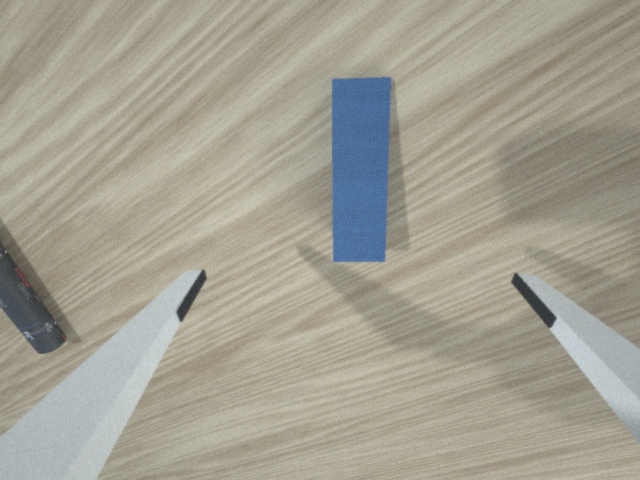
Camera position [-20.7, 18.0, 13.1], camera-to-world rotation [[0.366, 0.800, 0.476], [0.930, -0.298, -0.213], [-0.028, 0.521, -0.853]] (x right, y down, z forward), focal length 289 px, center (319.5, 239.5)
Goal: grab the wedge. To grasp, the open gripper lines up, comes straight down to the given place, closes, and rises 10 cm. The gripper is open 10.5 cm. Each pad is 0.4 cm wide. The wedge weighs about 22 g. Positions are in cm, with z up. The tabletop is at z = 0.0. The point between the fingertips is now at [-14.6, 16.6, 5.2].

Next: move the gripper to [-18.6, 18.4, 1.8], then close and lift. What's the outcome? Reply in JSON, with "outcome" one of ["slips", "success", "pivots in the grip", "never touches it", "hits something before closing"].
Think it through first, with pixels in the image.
Open fingertips: [218, 121] and [508, 120]
Their height above the table: 1.8 cm
Way in: clear.
Between the pads: nothing. They close 1.0 cm short of it.
Answer: {"outcome": "never touches it"}

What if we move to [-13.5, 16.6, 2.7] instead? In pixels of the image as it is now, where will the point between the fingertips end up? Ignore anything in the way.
[359, 257]

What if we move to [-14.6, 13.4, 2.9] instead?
[281, 262]
